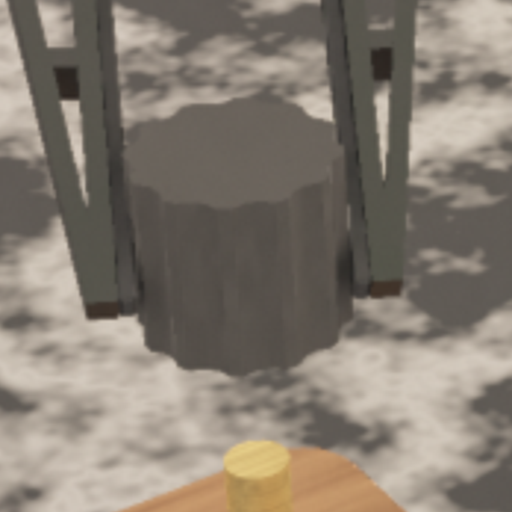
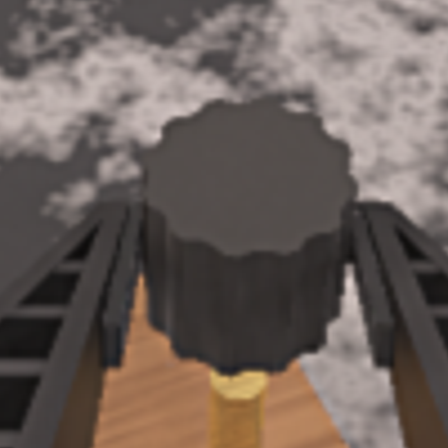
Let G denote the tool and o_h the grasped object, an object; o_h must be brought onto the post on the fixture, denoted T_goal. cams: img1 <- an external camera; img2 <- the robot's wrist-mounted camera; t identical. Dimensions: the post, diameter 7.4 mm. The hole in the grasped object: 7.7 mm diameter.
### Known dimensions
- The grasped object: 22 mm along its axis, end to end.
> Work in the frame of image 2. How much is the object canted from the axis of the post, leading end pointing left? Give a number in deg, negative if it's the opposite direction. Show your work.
Leading end at (242, 296)
20 mm back along its center line: (248, 183)
If it were straight, that would be at (248, 183)
The difference has a component of 0.0 px left
At about 9.15 px/mm, that's 0.0 / 9.15 = 0.0 mm
Its top leans asin(0.0 / 20) = 0° that way
So: 0
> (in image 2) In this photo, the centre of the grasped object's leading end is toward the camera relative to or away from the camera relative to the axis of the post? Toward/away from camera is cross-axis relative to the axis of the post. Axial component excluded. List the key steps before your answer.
Image 2: leading end at (242, 296), post at (238, 375)
Image 1: leading end at (246, 316), post at (256, 459)
Let g be the gap along the axis, d the offset away from image 2's camera, and s the offset to the right in image 2
s ≈ 0.0 mm
In image 2 it looks 9.4 mm out along the axis: 0.58 g + 0.82 d = 9.4
In image 1 it looks 16.0 mm out along the axis: 0.82 g - 0.58 d = 16.0
Solving: g = 18.4 mm, d = -1.6 mm
So: Toward
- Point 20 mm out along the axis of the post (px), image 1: (245, 313)
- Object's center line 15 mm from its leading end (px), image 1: (237, 203)
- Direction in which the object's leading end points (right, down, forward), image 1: [-0.06, 0.86, 0.51]
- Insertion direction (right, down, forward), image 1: [-0.06, 0.86, 0.51]
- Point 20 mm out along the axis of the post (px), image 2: (244, 278)
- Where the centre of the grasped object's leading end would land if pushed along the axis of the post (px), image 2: (237, 385)
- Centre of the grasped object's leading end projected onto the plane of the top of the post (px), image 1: (256, 451)
